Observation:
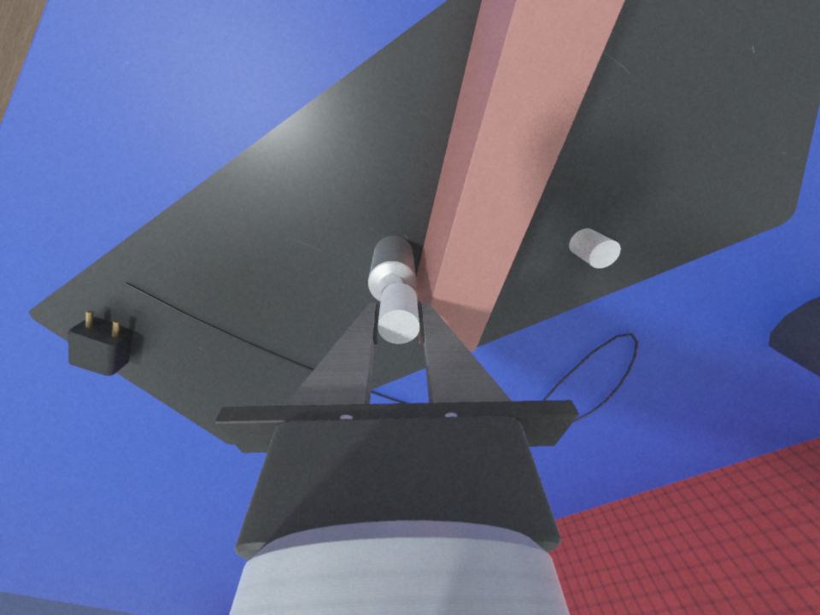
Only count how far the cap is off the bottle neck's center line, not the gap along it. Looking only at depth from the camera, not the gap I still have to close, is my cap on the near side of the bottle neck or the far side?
It's on the near side.

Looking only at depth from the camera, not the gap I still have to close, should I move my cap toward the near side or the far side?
Toward the far side.

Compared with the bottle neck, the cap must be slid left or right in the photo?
Left

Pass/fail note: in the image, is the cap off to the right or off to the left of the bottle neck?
Off to the right
